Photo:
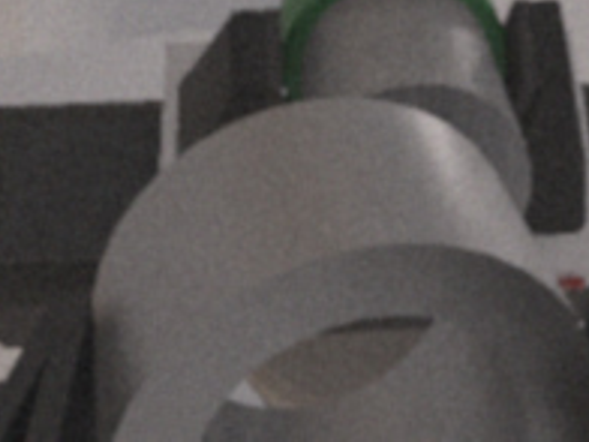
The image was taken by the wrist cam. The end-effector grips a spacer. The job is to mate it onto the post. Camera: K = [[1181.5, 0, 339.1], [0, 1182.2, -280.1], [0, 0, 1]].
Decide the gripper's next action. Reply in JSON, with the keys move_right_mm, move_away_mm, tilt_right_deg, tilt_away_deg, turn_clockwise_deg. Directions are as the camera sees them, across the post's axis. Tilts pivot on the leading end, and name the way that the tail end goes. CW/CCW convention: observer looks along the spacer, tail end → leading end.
{"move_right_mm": 12.2, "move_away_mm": 0.2, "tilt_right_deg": -10, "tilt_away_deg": -4, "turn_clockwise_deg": 0}
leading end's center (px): (312, 286)
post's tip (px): (419, 185)
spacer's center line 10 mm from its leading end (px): (335, 367)
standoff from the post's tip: 13.9 mm
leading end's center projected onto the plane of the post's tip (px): (308, 198)
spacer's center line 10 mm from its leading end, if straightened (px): (315, 364)
